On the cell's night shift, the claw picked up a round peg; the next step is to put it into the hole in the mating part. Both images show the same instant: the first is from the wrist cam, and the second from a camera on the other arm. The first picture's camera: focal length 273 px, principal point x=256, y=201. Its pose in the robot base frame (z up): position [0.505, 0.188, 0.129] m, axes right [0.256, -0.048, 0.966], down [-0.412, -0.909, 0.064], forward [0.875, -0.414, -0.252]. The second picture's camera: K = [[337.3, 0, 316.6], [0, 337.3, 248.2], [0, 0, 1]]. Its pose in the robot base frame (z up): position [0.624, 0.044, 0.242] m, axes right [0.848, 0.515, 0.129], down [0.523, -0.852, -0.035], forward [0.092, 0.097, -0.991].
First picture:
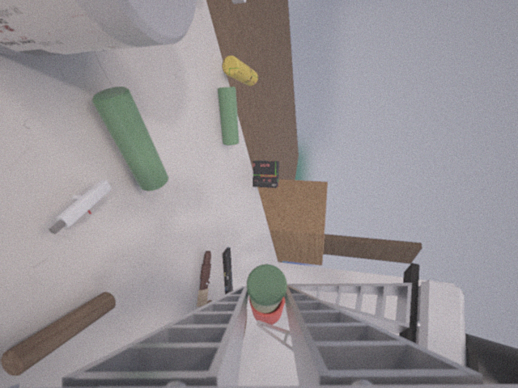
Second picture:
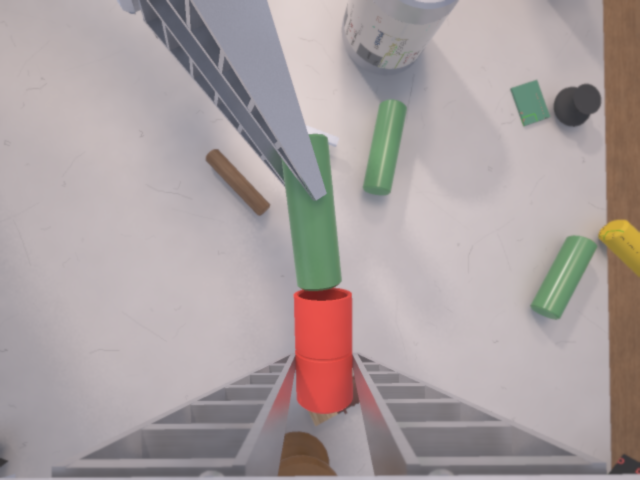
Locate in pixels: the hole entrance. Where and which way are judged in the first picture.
x=267, y=297
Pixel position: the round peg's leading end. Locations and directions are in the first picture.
x=264, y=297
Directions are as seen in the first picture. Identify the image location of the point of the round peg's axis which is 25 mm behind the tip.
x=265, y=293
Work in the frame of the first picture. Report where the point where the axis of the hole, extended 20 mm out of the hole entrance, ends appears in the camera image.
x=267, y=291
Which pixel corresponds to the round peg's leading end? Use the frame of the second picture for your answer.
x=319, y=284
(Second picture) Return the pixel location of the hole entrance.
x=322, y=293
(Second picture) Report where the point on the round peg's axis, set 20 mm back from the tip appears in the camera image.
x=314, y=241
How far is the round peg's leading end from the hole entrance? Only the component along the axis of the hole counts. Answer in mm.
3.9 mm
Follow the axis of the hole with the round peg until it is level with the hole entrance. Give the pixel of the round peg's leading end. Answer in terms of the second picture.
x=319, y=293
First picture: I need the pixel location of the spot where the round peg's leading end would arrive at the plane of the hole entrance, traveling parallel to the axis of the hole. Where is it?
x=264, y=298
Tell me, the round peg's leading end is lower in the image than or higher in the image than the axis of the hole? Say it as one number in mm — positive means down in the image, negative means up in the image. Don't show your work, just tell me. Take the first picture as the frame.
0.8
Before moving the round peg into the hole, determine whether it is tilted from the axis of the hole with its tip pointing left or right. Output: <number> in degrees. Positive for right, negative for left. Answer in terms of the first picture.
-1
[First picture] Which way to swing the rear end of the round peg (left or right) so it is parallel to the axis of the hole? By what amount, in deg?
1° left
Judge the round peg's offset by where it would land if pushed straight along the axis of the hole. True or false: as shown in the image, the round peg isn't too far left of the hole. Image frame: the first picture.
False
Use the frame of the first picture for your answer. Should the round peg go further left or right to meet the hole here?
right
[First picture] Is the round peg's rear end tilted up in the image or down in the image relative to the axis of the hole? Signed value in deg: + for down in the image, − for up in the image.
6
